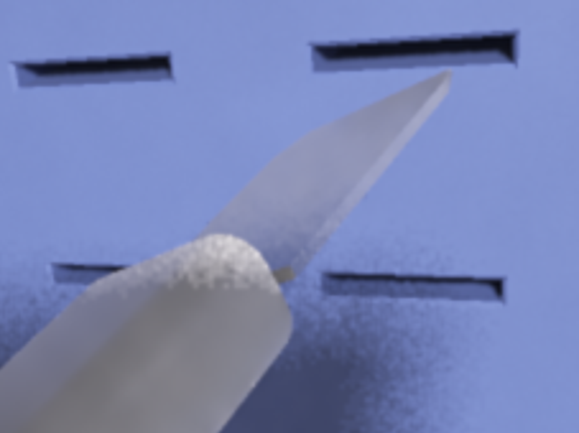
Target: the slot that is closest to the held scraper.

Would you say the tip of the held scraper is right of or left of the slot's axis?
left
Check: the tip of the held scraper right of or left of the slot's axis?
left
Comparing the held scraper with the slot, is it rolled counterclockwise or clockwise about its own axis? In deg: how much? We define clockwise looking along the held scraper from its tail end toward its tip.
23° counterclockwise
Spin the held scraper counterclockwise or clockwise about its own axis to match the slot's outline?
clockwise
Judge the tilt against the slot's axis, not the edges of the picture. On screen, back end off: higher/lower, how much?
Lower, 6°
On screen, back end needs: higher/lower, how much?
Higher, 6°
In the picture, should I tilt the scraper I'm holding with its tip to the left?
Yes
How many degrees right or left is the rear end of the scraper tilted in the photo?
4° left.
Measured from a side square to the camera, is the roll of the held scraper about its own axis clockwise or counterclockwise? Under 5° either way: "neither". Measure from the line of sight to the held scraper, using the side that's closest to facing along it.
clockwise
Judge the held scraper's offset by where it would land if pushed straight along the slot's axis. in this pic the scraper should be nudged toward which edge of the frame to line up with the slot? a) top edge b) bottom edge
a
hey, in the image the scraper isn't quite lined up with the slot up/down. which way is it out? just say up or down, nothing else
down
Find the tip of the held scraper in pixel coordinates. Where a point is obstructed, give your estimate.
(377, 103)
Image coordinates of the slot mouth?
(407, 55)
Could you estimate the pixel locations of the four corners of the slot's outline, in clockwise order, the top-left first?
(309, 47), (513, 35), (512, 64), (310, 74)
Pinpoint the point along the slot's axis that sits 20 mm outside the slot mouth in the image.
(370, 94)
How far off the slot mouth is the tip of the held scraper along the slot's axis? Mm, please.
6.2 mm
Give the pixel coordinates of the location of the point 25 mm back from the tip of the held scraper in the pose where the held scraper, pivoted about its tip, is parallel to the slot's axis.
(324, 160)
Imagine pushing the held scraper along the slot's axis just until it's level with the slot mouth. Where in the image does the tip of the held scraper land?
(388, 91)
